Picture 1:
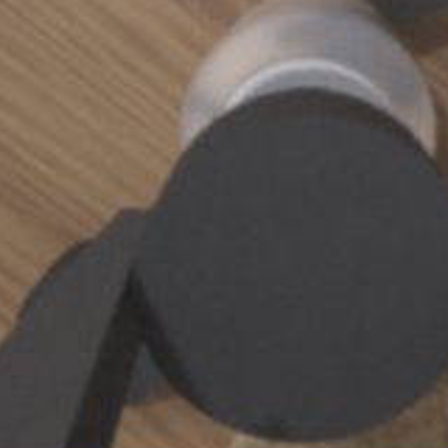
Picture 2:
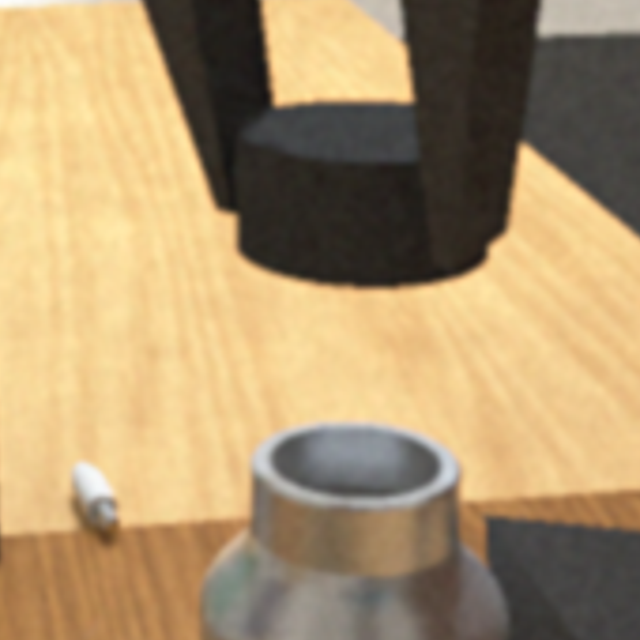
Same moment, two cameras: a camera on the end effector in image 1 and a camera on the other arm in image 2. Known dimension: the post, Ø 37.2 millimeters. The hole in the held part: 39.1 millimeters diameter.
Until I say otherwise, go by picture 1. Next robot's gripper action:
It's lined up and straight, so slide it straight on.

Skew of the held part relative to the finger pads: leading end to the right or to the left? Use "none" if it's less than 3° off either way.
none
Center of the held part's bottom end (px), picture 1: (306, 231)
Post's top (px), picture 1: (308, 166)
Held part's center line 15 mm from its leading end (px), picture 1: (307, 267)
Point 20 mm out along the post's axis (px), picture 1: (308, 195)
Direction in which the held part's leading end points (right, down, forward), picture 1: [-0.10, -0.16, 0.98]
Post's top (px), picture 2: (355, 460)
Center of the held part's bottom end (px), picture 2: (360, 247)
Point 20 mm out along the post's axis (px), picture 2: (358, 356)
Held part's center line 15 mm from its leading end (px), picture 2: (364, 163)
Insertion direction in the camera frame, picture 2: [0.03, 0.95, 0.31]
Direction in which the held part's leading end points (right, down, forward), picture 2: [0.02, 0.95, 0.32]
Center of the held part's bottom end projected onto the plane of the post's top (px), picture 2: (354, 460)
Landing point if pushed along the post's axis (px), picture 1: (308, 166)
